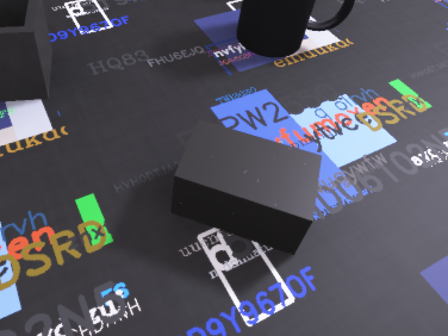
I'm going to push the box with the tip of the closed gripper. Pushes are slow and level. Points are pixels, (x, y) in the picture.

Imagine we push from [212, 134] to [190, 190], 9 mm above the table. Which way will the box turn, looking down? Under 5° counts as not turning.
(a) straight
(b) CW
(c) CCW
c

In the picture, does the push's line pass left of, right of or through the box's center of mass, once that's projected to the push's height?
Left of it

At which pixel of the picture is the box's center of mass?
[244, 184]
